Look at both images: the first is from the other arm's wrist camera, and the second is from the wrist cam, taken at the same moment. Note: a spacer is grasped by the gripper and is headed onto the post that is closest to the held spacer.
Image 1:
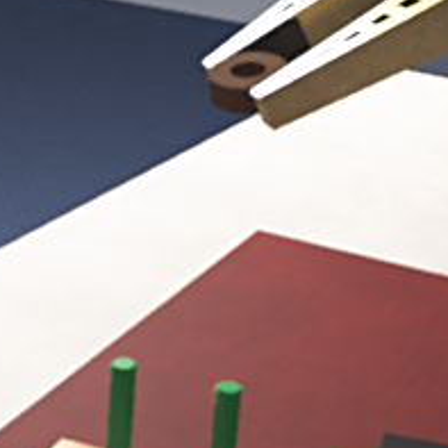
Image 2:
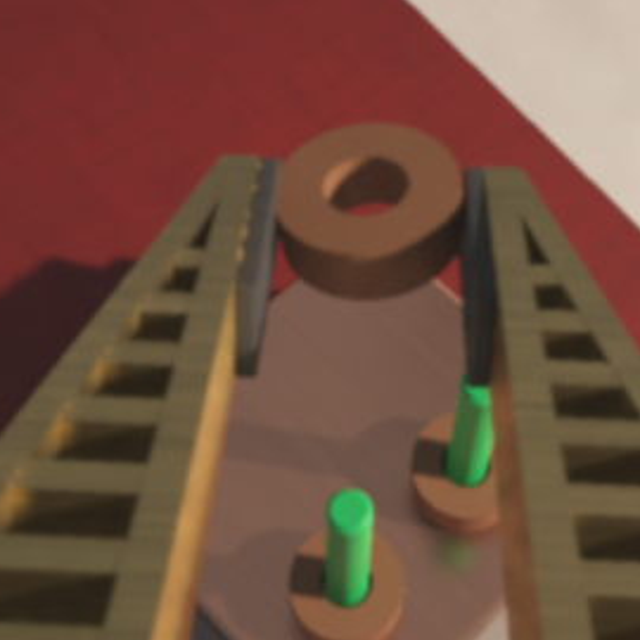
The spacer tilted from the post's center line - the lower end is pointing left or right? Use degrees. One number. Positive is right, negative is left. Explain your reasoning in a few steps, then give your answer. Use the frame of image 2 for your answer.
Lower end at (372, 233)
10 mm back along its center line: (364, 171)
If it were straight, that would be at (375, 187)
The difference has a component of 11.3 px left
At about 8.88 px/mm, that's 11.3 / 8.88 = 1.3 mm
Its top leans asin(1.3 / 10) = 7° that way, so its lower end points right
Answer: 7
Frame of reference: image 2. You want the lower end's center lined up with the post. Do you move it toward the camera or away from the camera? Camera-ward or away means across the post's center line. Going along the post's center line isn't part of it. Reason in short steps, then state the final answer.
Image 2: lower end at (372, 233), post at (349, 509)
Image 1: lower end at (250, 95), post at (228, 386)
Let g be the gap along the axis, d the offset away from image 2's camera, and s the offset to the right in image 2
s ≈ 1.6 mm
In image 2 it looks 31.1 mm out along the axis: 0.35 g + 0.94 d - 0.01 s = 31.1
In image 1 it looks 75.9 mm out along the axis: 0.87 g - 0.23 d + 0.44 s = 75.9
Solving: g = 86.7 mm, d = 0.8 mm
Answer: Toward
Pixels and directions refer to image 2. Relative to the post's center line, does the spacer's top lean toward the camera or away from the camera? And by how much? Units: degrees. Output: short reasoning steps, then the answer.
Lower end at (372, 233)
10 mm back along its center line: (364, 171)
If it were straight, that would be at (375, 187)
The difference has a component of 17.1 px away from the camera
At about 7.46 px/mm, that's 17.1 / 7.46 = 2.3 mm
Its top leans asin(2.3 / 10) = 13° that way, so its lower end points toward the camera
Answer: Away, 13°
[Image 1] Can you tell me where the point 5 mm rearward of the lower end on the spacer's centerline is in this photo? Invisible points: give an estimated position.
(248, 79)
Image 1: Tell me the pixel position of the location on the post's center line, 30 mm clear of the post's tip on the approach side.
(237, 291)
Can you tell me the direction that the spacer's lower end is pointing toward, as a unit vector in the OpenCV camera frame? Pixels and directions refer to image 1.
[0.03, 0.89, 0.46]
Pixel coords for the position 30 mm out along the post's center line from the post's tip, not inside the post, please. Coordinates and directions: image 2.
(351, 436)
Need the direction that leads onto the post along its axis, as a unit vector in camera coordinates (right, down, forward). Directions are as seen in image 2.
[-0.03, 0.61, 0.79]
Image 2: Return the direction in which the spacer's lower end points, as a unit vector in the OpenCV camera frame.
[0.09, 0.77, 0.63]
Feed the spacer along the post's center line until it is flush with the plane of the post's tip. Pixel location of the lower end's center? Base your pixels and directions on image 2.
(358, 504)
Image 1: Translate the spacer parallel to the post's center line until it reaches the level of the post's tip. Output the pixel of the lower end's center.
(223, 384)
